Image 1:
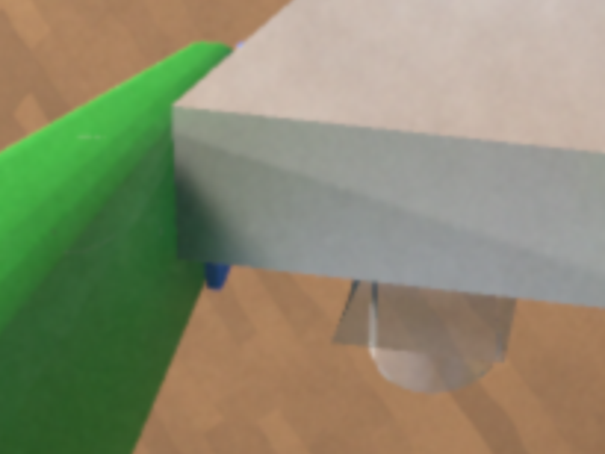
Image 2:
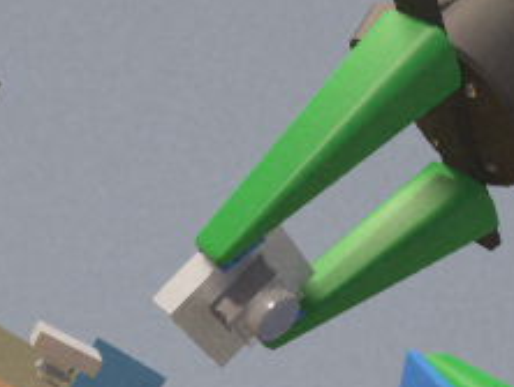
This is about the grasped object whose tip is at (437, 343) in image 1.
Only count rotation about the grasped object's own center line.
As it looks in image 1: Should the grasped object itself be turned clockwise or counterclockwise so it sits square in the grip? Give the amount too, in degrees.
counterclockwise, 7°
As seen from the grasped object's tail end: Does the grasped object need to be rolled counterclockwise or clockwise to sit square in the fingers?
counterclockwise
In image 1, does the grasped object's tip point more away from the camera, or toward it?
away
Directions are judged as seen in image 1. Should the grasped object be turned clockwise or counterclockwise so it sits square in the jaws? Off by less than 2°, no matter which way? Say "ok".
counterclockwise
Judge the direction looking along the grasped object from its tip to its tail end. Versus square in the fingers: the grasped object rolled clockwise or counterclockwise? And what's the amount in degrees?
counterclockwise, 7°
